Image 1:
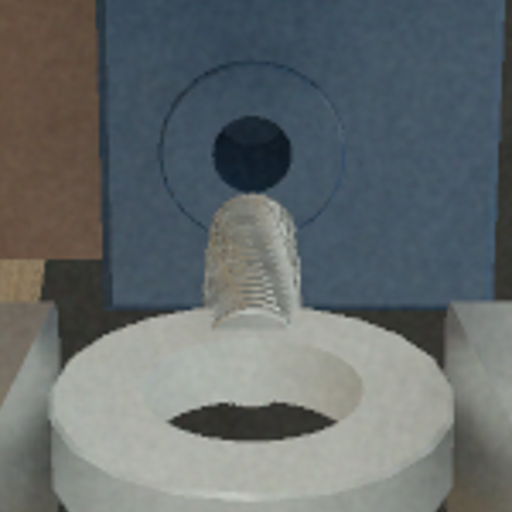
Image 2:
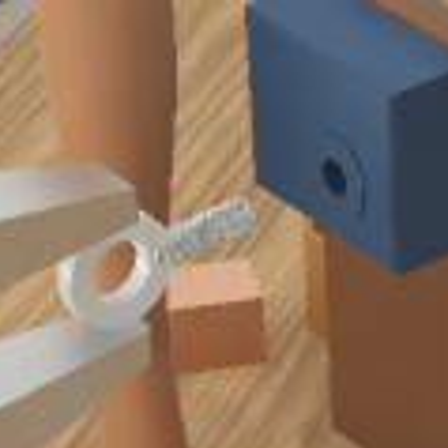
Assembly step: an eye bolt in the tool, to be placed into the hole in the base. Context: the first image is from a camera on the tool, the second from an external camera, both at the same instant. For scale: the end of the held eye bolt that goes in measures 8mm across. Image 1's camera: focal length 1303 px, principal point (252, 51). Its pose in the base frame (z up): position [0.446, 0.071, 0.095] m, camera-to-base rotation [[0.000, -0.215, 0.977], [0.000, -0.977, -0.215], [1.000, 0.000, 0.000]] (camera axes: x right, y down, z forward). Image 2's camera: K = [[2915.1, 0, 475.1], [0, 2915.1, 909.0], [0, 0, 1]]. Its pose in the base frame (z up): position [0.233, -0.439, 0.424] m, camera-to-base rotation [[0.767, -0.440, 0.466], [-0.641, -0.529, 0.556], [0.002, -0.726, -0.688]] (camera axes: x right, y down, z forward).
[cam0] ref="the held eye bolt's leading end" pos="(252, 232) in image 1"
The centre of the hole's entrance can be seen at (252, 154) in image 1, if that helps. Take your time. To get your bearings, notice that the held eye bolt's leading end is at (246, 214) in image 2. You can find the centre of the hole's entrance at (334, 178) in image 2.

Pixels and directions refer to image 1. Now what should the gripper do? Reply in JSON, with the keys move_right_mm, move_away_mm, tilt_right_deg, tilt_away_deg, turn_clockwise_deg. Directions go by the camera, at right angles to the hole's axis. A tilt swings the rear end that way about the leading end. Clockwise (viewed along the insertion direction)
{"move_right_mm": 0.0, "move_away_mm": 0.0, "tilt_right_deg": 0, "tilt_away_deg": 0, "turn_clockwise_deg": 0}
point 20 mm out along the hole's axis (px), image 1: (252, 216)
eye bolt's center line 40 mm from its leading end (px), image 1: (252, 460)
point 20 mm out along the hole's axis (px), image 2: (262, 207)
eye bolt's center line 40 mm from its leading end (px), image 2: (95, 276)
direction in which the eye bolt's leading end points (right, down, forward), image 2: [0.77, -0.44, 0.47]
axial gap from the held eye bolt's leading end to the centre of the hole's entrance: 24 mm
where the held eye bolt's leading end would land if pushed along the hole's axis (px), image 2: (334, 178)
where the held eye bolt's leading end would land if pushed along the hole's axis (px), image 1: (252, 154)
